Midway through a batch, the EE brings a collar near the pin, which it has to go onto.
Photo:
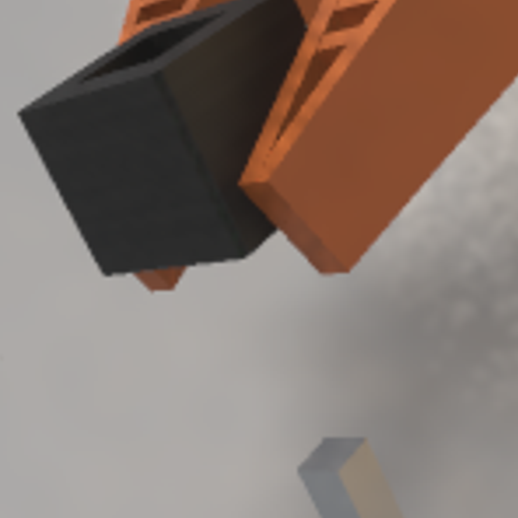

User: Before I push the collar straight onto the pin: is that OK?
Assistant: Yes. It's lined up and straight, so guide it straight on.
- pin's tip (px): (331, 454)
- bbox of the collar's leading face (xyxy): [99, 152, 367, 278]
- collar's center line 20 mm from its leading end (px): (154, 54)
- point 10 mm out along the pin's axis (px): (298, 386)
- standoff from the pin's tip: 31.7 mm
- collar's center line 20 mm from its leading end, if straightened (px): (156, 53)
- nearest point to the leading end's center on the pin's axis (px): (220, 225)
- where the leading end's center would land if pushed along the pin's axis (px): (341, 442)
